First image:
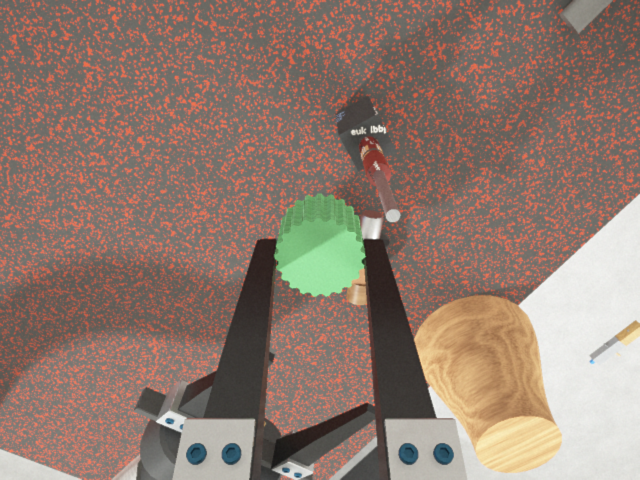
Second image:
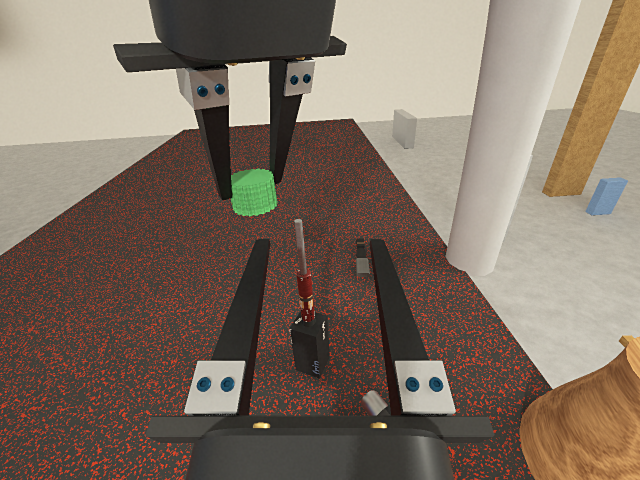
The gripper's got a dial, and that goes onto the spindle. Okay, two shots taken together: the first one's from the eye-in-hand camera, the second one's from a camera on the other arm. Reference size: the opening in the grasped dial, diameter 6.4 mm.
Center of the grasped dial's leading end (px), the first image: [320, 230]
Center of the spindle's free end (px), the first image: [393, 215]
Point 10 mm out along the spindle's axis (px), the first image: [396, 226]
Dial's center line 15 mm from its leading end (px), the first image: [320, 250]
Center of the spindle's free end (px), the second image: [298, 220]
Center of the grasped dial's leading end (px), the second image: [255, 205]
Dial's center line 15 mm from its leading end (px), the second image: [251, 185]
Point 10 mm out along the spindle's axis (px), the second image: [296, 209]
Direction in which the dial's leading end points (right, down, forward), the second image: [0.06, 0.84, 0.55]
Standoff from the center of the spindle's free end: 22 mm
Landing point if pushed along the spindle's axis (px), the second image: [260, 232]
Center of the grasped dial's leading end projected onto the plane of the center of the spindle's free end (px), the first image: [320, 207]
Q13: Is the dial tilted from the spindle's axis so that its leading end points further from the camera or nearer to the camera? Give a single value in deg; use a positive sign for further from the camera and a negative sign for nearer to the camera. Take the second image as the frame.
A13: 0
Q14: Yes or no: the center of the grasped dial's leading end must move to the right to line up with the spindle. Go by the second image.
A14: Yes
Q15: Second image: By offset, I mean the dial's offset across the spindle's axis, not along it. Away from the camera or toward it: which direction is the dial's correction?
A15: Away from the camera.
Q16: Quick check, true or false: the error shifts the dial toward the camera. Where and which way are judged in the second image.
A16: True
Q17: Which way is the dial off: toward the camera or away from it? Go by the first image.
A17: Toward the camera, 10 mm.
